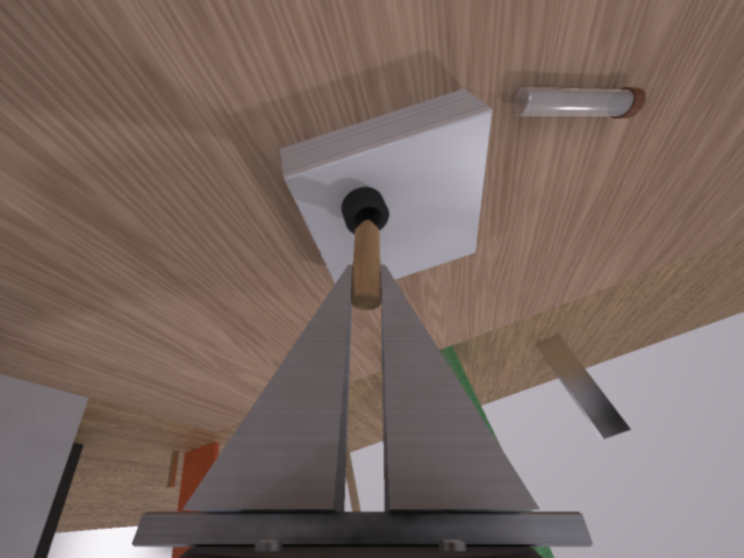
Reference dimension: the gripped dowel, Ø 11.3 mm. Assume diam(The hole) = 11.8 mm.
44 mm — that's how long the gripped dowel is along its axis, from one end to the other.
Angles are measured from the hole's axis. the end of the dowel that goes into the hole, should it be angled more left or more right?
left

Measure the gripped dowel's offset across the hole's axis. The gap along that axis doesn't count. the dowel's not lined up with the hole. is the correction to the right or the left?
to the right

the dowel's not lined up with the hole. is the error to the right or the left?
to the left

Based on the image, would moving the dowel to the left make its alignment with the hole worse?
Yes

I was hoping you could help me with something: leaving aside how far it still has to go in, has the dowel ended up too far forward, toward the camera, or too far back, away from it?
back

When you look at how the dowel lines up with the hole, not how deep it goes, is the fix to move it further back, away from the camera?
No

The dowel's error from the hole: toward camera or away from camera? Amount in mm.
Away from camera, 2 mm.
